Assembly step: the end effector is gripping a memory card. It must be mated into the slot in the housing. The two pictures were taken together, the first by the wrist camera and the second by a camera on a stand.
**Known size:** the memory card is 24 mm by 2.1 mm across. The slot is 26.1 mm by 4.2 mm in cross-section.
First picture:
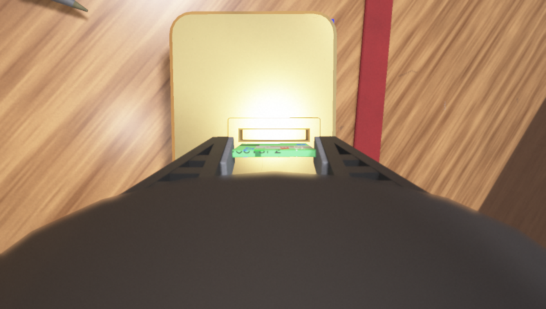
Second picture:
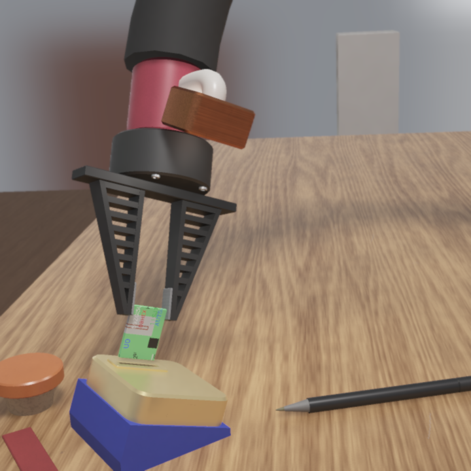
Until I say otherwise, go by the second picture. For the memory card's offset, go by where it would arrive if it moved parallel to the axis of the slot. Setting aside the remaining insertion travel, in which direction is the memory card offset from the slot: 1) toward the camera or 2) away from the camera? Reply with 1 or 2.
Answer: 2
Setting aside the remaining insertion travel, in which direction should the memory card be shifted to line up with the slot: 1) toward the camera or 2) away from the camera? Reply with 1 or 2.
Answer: 1
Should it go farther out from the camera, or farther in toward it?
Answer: Farther in toward the camera, 3 mm.
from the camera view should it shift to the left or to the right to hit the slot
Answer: to the right
